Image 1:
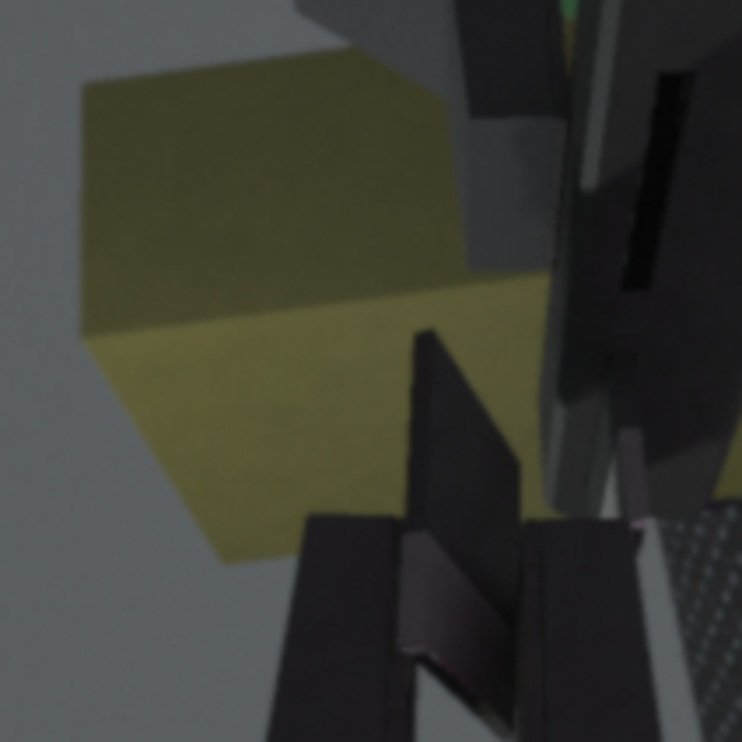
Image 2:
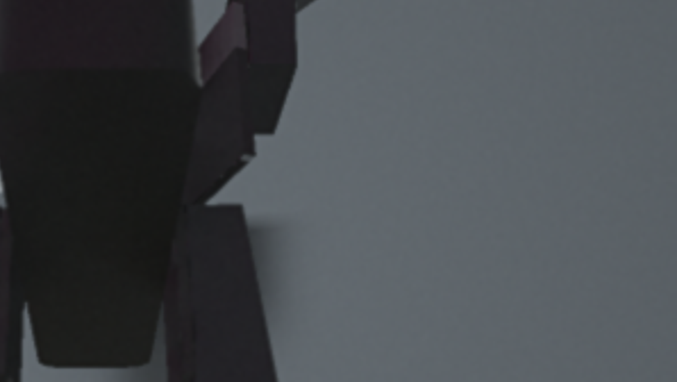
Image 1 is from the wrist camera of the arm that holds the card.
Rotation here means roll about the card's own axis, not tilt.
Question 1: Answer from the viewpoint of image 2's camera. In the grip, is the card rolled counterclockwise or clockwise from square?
clockwise
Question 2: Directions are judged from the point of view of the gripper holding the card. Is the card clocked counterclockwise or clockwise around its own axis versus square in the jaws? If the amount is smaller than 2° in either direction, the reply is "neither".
counterclockwise
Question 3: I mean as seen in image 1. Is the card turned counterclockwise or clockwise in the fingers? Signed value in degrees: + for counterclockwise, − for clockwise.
22
